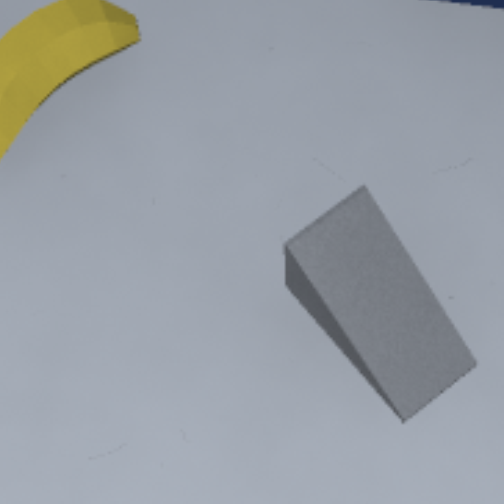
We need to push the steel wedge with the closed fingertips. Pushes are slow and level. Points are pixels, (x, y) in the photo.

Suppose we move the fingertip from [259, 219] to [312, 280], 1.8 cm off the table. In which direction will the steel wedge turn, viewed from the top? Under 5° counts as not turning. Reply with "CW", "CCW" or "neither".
CCW
